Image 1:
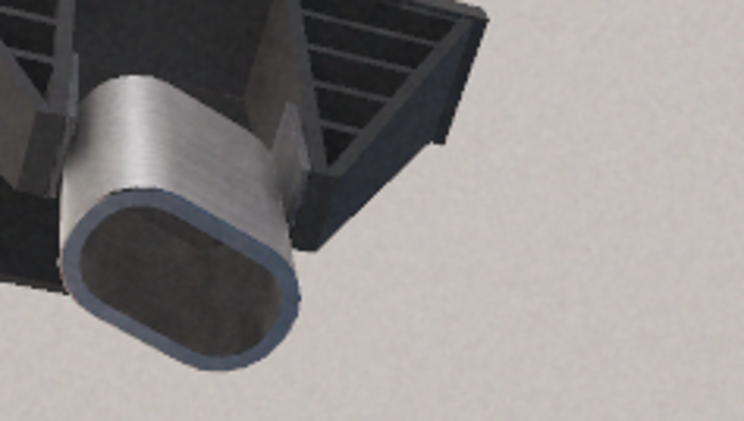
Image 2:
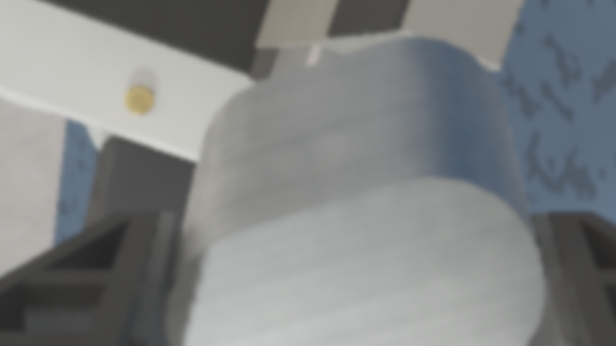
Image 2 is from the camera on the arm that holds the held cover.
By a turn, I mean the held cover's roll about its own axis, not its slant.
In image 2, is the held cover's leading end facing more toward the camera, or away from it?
Away

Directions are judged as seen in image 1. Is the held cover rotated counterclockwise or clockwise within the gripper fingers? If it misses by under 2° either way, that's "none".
Clockwise

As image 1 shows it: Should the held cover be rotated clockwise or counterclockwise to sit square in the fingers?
Counterclockwise

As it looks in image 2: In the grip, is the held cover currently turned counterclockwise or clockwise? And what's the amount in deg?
19° counterclockwise
